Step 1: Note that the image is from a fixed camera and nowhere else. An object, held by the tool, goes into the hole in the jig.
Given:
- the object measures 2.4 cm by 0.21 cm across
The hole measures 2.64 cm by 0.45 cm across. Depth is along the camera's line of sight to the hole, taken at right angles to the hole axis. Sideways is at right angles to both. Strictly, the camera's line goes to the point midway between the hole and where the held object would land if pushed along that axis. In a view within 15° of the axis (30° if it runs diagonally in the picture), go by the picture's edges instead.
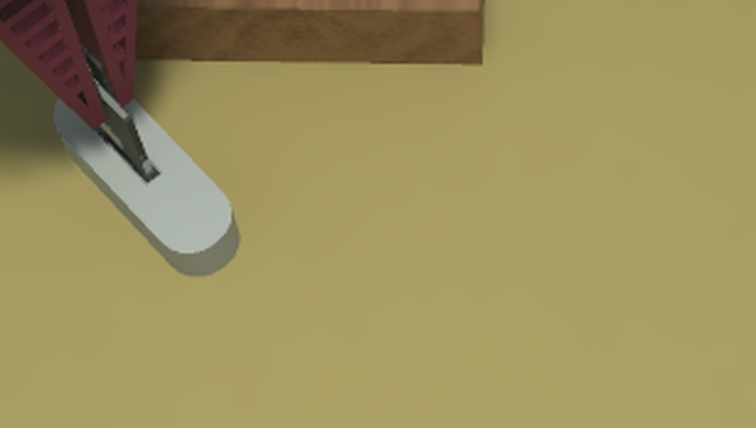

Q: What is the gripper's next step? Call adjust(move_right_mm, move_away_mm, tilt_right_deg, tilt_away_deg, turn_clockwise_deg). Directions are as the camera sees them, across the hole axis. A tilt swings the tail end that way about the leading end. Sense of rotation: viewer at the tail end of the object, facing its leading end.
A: adjust(0.0, 0.0, 0, 0, 0)
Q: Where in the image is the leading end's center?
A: (122, 144)
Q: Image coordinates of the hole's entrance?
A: (122, 144)
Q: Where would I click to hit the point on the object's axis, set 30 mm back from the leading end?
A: (101, 93)
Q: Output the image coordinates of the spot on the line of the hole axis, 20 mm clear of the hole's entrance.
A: (108, 111)
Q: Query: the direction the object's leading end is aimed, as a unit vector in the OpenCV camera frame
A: [0.01, 0.34, 0.94]
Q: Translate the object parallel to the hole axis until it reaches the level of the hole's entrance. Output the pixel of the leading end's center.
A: (122, 144)
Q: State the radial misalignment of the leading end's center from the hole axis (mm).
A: 0.0 mm
